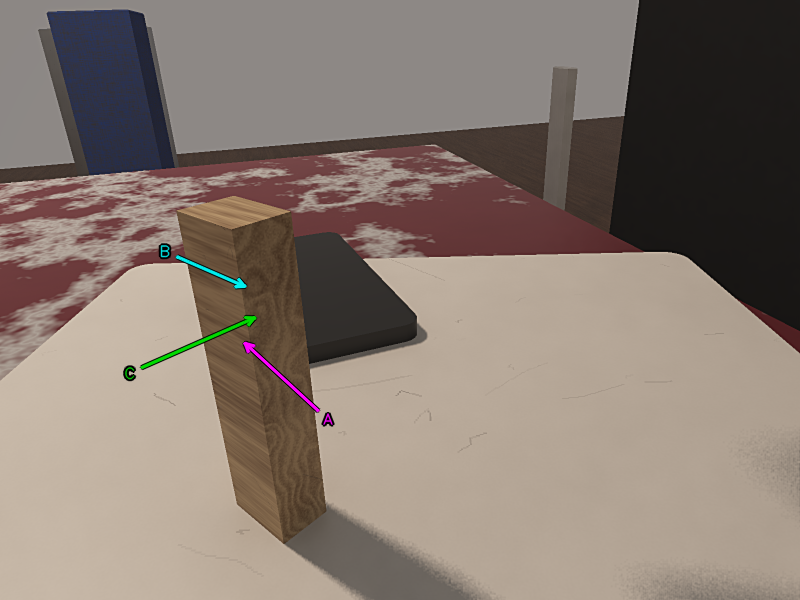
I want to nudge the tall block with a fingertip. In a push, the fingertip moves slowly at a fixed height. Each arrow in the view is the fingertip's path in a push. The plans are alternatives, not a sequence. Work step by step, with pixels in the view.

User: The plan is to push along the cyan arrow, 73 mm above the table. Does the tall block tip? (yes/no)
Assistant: Center of mass: [260, 378]
Path: [177, 256] to [244, 286]
The push is 73 mm up, and the edge of the base is 12 mm past the center of mass.
Tipping takes table friction over about 0.2, and most tables have more.
Answer: yes

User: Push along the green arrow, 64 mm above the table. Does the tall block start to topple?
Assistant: Center of mass: [260, 378]
Path: [142, 367] to [254, 318]
The push is 64 mm up, and the edge of the base is 8 mm past the center of mass.
Tipping takes table friction over about 0.1, and most tables have more.
Answer: Yes
